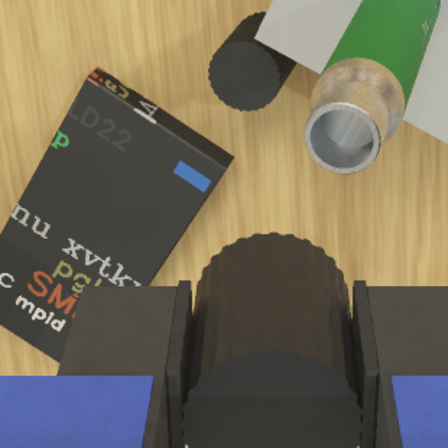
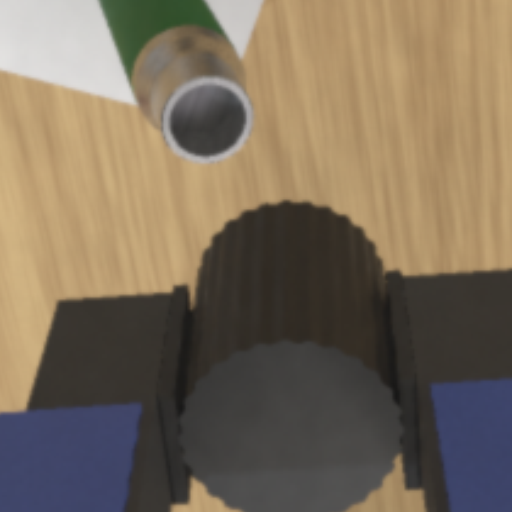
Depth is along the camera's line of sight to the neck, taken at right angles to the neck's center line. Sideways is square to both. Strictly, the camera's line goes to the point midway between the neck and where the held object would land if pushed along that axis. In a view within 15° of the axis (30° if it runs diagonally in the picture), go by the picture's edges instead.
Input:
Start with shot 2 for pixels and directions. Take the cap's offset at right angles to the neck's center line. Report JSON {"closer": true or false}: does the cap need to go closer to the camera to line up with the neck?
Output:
{"closer": false}

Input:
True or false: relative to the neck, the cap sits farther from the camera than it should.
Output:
False

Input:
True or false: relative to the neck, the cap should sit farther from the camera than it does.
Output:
True

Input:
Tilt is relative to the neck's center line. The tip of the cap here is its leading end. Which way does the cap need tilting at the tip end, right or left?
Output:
Left

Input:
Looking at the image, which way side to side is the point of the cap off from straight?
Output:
Right
